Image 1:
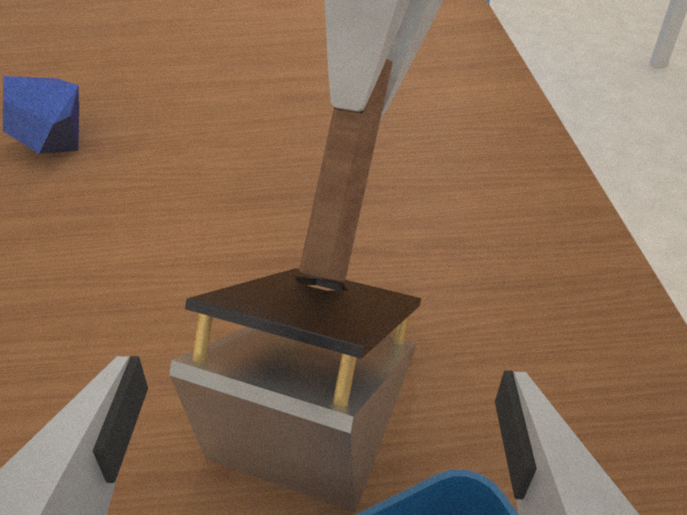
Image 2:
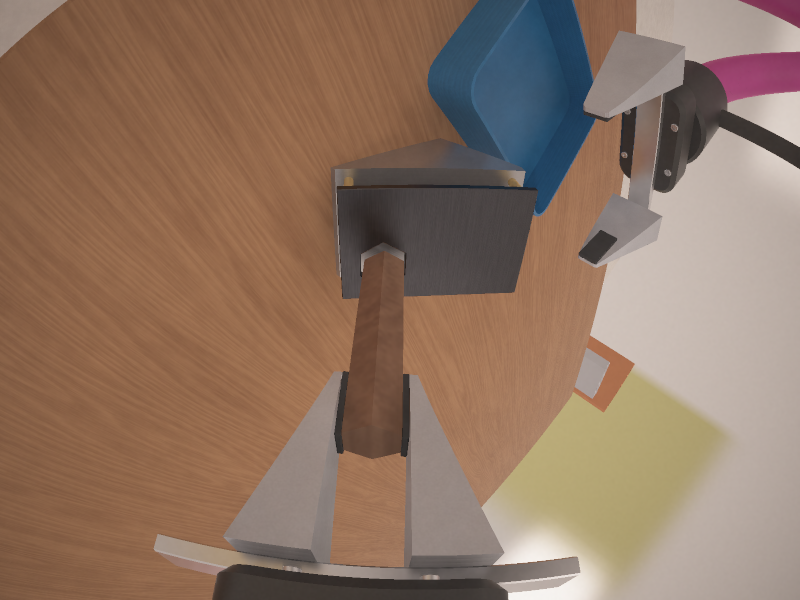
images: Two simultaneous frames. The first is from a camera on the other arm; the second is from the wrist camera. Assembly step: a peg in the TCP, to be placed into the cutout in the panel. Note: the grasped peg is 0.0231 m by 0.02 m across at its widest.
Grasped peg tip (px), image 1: x=321, y=275
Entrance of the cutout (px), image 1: x=321, y=283
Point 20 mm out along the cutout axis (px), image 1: x=329, y=240
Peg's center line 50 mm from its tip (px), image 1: x=344, y=168
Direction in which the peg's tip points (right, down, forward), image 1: [-0.21, 0.98, 0.04]
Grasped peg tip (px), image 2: x=384, y=269
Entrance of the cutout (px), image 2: x=383, y=264
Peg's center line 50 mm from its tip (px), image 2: x=379, y=338
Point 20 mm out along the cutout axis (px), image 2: x=386, y=288
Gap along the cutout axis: 4 mm
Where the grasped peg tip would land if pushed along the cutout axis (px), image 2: x=383, y=265
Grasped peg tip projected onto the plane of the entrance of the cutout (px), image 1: x=320, y=283
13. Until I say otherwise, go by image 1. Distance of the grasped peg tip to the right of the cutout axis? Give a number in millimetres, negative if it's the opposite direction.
-1
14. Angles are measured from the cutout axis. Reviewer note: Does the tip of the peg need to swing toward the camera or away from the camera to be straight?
The tip needs to swing 6.6° away from the camera.
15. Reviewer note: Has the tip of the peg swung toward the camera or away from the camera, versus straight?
The tip has swung 6.6° toward the camera.
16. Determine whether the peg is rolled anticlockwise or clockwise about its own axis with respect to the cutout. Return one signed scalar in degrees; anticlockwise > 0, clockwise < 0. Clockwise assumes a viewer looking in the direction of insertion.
0.0
